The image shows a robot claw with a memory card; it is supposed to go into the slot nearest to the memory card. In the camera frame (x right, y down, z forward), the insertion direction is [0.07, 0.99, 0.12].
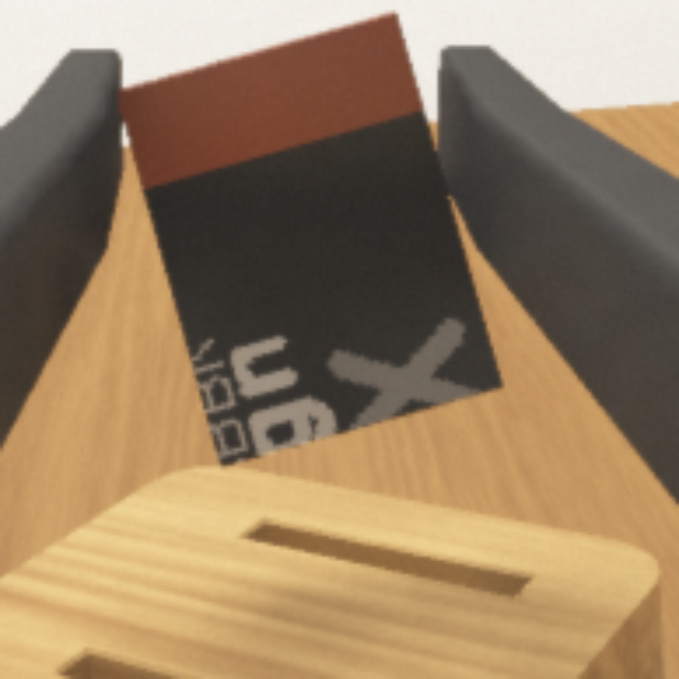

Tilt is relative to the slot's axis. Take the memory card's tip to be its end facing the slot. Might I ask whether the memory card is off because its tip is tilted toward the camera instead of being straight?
Yes
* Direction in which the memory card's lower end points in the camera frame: [0.27, 0.96, -0.01]
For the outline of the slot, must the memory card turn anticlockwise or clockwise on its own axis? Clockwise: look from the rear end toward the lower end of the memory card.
Clockwise
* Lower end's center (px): (361, 425)
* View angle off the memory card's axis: 76°
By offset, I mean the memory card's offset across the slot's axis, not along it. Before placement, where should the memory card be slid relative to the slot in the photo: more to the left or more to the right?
It should be slid more to the right.
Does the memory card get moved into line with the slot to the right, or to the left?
right
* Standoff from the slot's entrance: 12 mm
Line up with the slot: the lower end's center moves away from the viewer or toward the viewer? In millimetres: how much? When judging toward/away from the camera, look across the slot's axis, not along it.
Away, 1 mm
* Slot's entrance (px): (381, 555)
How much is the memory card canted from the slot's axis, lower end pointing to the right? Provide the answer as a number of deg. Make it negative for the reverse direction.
+12
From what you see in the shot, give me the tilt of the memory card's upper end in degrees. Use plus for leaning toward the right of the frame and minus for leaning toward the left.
-12°
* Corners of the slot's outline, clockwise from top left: (241, 536), (264, 519), (532, 575), (513, 595)
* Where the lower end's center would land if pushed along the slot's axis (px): (371, 559)
